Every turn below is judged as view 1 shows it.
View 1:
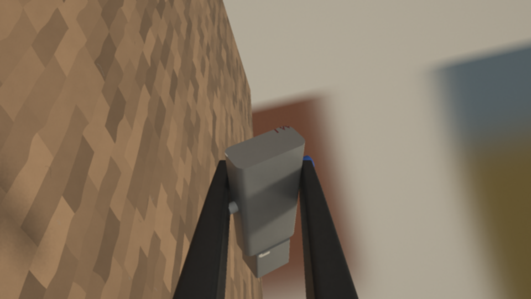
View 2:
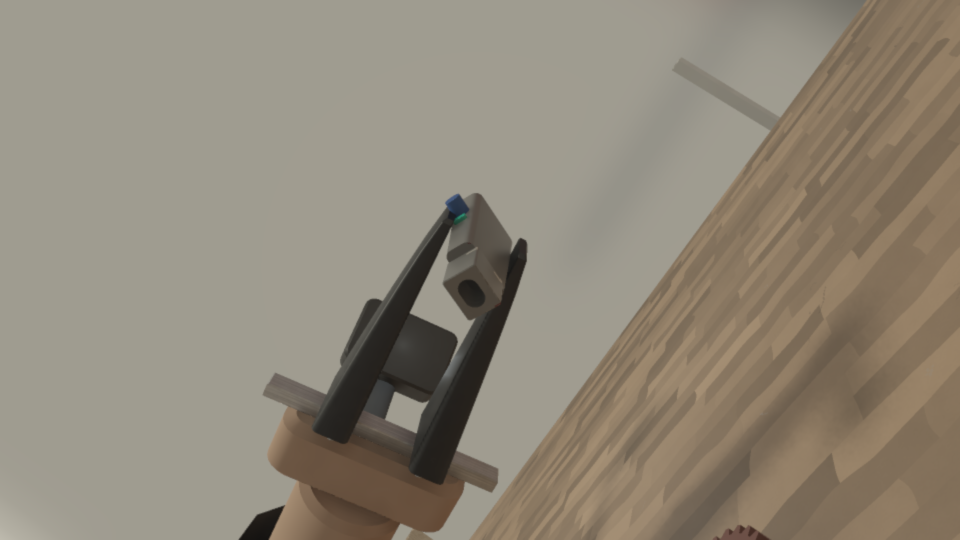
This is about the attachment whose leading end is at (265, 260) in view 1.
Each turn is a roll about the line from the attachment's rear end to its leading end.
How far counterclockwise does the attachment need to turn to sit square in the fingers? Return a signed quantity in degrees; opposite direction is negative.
-32
